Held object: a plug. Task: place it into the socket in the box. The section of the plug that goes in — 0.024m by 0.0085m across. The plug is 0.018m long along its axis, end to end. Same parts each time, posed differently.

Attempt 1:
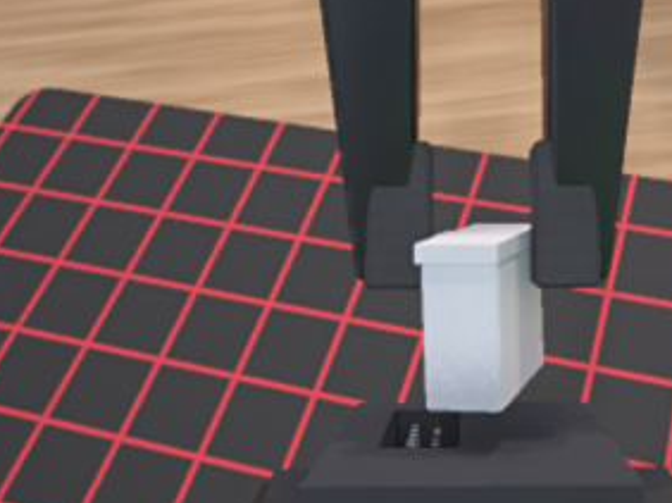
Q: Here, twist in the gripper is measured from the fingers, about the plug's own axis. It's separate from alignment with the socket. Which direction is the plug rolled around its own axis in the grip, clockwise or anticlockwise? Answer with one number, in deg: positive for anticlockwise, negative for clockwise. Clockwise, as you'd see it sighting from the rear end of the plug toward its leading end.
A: -15

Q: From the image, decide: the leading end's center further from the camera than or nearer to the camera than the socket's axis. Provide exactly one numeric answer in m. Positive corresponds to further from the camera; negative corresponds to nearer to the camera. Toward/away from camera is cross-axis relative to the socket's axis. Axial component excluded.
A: -0.0052

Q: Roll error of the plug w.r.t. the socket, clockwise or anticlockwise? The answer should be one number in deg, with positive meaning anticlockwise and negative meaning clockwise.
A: -15

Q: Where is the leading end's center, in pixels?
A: (490, 385)

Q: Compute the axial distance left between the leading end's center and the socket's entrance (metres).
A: 0.0056 m

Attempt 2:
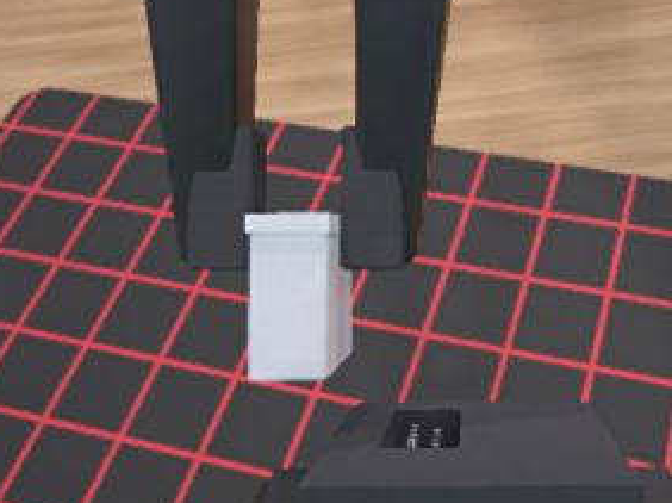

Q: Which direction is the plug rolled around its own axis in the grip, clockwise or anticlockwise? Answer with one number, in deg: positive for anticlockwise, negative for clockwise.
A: 0

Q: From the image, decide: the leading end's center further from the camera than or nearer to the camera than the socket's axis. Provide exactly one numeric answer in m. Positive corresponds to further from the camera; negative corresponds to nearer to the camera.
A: -0.0017

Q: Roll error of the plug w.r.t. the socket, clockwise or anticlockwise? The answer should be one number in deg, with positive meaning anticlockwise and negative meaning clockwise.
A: 0

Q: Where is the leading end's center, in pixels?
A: (304, 366)

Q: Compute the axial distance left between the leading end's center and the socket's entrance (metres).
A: 0.0077 m

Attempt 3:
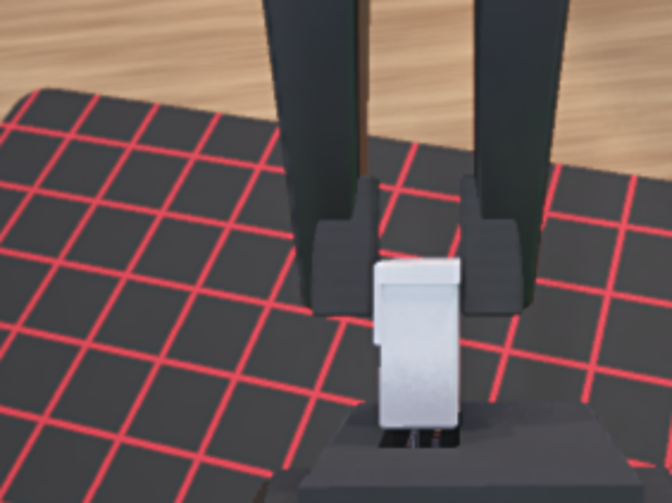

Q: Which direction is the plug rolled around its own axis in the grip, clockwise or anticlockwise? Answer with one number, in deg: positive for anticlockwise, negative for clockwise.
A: 0

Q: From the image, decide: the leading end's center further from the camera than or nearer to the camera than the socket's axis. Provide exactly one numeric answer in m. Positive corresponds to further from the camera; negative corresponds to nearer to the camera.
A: 0.0000

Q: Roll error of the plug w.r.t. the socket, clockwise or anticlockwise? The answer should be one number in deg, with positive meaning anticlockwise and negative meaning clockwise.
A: 0

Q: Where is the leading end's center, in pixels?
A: (423, 409)

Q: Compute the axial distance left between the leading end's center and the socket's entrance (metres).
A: 0.0020 m

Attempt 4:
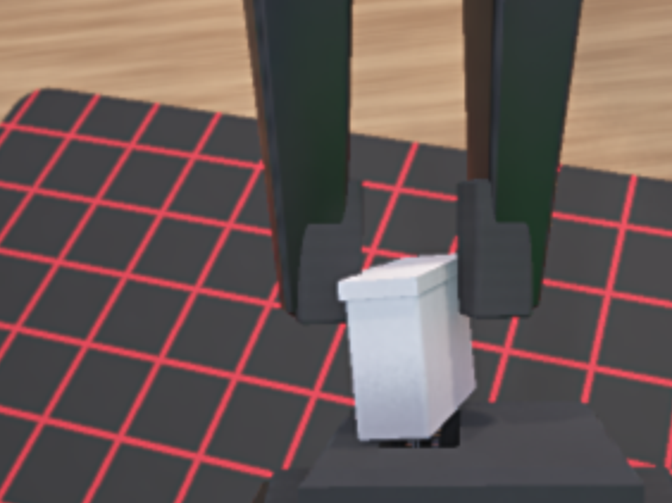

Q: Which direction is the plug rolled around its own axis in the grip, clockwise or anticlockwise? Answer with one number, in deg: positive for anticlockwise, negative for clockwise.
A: -28

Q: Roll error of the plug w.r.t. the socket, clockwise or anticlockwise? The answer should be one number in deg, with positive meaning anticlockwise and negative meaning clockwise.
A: -13

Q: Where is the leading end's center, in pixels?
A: (422, 413)

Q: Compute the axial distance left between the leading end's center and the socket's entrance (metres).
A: 0.0016 m

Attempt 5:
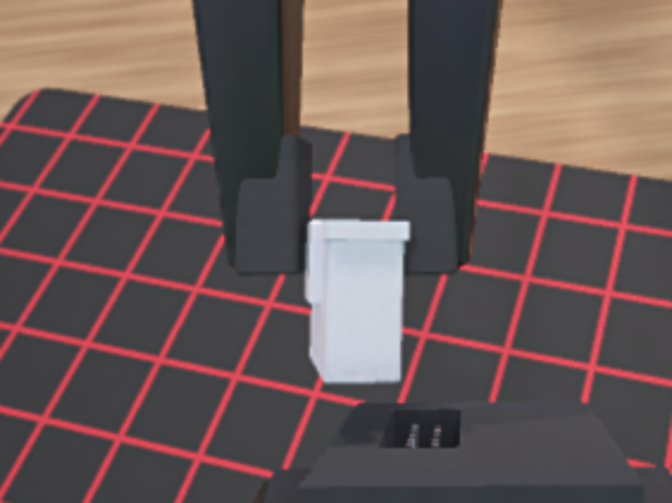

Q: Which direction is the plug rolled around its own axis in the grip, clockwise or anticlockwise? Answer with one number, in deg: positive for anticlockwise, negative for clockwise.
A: 15

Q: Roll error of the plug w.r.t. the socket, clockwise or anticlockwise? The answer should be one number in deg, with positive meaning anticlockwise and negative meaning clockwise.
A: 13

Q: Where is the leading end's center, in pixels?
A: (351, 369)

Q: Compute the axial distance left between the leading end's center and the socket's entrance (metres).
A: 0.0070 m
